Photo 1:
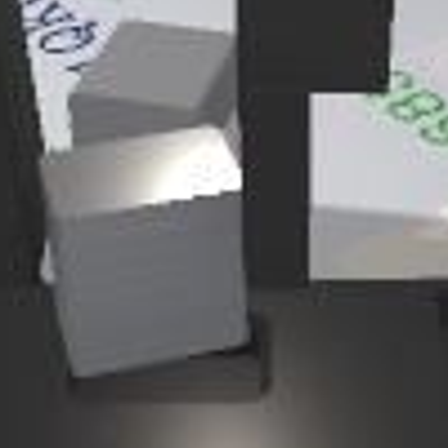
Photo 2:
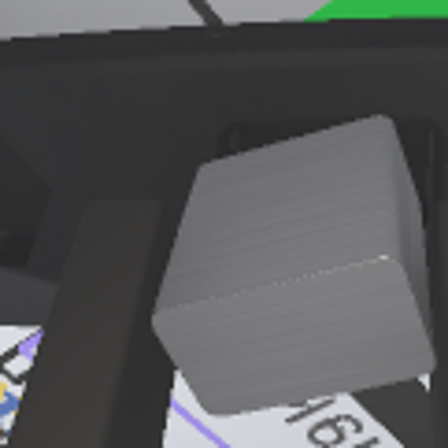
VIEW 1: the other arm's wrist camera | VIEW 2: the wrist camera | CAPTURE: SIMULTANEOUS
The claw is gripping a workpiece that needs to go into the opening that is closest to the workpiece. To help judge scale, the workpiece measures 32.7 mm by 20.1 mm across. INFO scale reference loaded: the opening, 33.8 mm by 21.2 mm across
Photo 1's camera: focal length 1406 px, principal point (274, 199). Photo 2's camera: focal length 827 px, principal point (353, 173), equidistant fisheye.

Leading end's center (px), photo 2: (309, 192)
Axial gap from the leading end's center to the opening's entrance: 5.7 mm
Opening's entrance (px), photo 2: (332, 184)
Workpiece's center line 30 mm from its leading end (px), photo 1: (142, 198)

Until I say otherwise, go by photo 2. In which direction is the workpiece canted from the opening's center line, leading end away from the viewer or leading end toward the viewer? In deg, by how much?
0 degrees

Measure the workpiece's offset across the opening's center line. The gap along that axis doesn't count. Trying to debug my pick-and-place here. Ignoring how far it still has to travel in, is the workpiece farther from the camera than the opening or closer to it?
Closer
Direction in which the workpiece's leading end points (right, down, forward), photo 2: [0.01, -0.51, 0.86]
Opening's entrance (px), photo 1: (171, 356)
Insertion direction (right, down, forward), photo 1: [0.00, 0.80, 0.60]

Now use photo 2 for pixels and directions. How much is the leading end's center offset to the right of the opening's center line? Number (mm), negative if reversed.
-3.6

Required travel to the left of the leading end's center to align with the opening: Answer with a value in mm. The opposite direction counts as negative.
-3.6
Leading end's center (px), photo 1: (152, 325)
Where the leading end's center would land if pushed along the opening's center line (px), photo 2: (311, 173)
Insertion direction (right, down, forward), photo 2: [0.01, -0.51, 0.86]

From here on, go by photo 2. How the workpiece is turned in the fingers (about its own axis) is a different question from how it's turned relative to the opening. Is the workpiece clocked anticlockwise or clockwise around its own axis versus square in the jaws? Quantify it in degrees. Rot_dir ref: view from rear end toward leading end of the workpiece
Anticlockwise, 17 degrees
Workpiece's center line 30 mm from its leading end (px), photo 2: (297, 314)
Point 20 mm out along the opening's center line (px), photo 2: (328, 256)
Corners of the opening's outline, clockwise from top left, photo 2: (226, 132), (433, 126), (432, 233), (240, 238)

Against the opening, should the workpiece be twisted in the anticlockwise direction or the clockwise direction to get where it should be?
clockwise

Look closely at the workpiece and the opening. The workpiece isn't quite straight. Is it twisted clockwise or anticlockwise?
anticlockwise
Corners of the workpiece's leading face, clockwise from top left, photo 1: (56, 308), (222, 277), (250, 343), (74, 379)
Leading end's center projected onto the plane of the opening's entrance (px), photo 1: (153, 348)
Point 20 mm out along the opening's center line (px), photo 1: (165, 275)

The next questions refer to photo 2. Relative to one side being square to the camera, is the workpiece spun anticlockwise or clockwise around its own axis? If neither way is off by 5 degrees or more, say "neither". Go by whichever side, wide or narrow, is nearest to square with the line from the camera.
Anticlockwise

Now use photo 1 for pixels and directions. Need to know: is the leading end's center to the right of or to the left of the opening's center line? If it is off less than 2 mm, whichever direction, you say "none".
Left

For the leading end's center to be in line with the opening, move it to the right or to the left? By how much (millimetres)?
Right, 3.2 mm
